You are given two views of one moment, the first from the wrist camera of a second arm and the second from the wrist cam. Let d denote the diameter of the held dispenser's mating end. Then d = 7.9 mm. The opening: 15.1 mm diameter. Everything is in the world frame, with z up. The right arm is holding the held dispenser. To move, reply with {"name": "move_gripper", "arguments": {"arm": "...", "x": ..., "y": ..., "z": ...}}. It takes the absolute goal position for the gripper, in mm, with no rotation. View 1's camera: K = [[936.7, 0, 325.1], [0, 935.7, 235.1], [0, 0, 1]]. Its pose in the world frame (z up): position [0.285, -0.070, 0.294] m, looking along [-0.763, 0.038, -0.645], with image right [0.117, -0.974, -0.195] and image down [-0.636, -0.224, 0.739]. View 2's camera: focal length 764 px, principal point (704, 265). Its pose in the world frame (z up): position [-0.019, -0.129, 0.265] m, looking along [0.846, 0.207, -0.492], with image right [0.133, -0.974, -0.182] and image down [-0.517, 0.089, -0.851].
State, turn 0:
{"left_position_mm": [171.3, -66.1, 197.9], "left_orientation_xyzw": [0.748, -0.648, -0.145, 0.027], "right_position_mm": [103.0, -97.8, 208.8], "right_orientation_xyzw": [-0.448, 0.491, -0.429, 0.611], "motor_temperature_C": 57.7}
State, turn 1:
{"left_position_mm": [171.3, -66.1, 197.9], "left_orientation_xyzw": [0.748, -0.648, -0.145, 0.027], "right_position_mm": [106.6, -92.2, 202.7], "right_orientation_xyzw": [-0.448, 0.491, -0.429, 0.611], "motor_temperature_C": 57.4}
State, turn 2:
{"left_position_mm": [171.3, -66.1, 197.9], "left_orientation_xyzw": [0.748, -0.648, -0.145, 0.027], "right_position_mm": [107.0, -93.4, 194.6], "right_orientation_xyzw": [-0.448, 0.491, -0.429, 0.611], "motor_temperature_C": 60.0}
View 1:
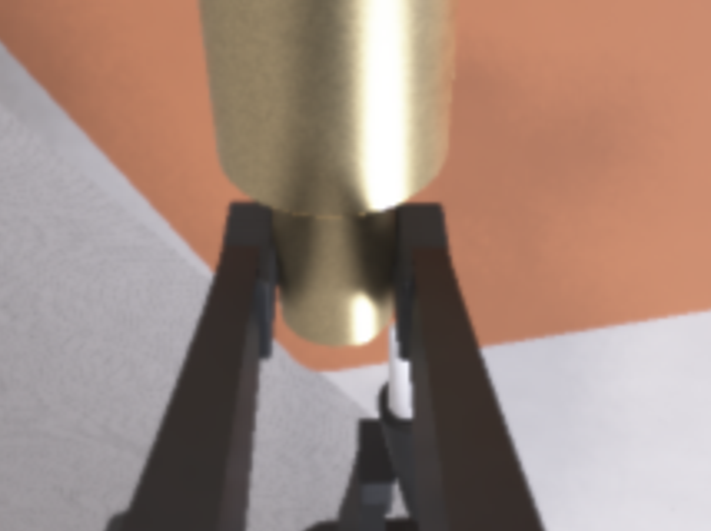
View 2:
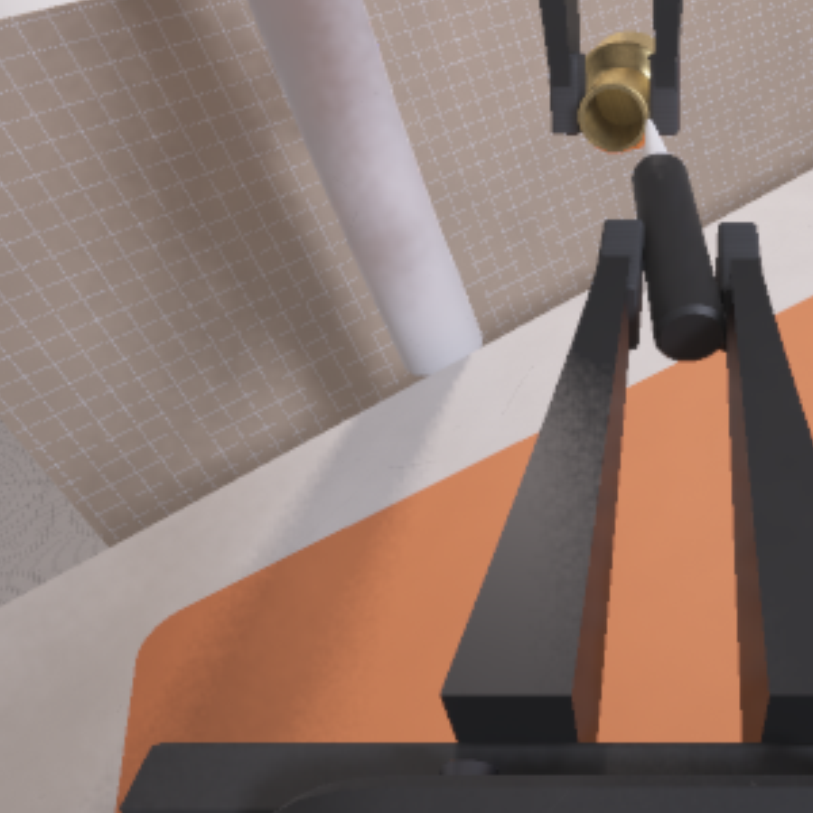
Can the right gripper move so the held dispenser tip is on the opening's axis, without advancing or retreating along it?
{"name": "move_gripper", "arguments": {"arm": "right", "x": 105.6, "y": -84.4, "z": 196.3}}
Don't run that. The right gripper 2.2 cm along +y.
{"name": "move_gripper", "arguments": {"arm": "right", "x": 107.0, "y": -71.4, "z": 194.6}}
